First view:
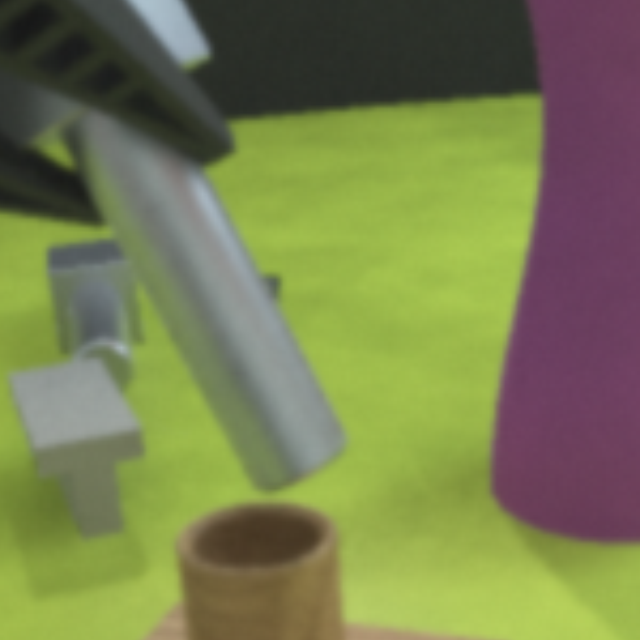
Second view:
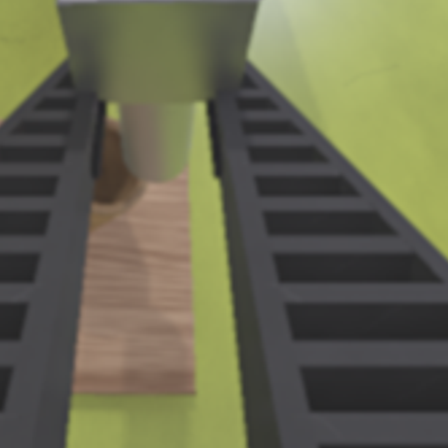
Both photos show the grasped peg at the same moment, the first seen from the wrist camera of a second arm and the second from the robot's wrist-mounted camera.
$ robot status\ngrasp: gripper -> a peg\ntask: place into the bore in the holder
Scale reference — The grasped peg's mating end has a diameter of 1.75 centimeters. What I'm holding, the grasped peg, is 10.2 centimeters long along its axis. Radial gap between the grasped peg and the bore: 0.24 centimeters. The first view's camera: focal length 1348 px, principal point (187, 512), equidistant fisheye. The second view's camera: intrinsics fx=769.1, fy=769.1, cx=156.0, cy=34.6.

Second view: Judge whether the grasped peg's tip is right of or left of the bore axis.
Right
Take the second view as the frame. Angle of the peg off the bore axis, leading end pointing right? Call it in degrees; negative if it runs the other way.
25
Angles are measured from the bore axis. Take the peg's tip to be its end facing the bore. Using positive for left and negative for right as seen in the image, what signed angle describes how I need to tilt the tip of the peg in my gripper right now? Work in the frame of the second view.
25°
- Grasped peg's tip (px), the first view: (303, 469)
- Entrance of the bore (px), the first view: (256, 534)
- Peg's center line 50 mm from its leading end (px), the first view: (155, 195)
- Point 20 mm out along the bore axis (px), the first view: (245, 424)
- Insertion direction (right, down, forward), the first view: [0.11, 0.90, 0.42]
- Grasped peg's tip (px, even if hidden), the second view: (156, 152)
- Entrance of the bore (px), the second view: (104, 163)
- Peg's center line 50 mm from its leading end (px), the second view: (156, 71)
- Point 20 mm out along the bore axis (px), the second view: (134, 139)
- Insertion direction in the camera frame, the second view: [-0.42, 0.43, 0.80]
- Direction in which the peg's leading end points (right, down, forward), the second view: [0.00, 0.46, 0.89]
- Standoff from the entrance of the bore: 0.0127 m
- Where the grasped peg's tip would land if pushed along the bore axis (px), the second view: (137, 166)
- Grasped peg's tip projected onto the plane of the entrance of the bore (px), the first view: (309, 539)
